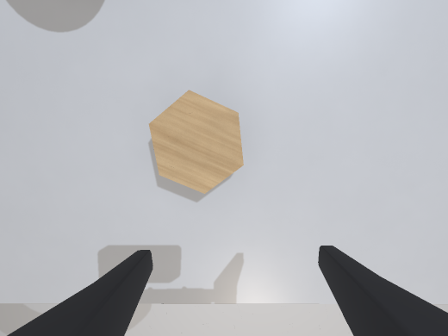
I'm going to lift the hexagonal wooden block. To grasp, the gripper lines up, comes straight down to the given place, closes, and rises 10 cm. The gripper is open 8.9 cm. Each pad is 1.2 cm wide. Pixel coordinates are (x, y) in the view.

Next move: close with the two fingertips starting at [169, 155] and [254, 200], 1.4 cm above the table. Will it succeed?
No
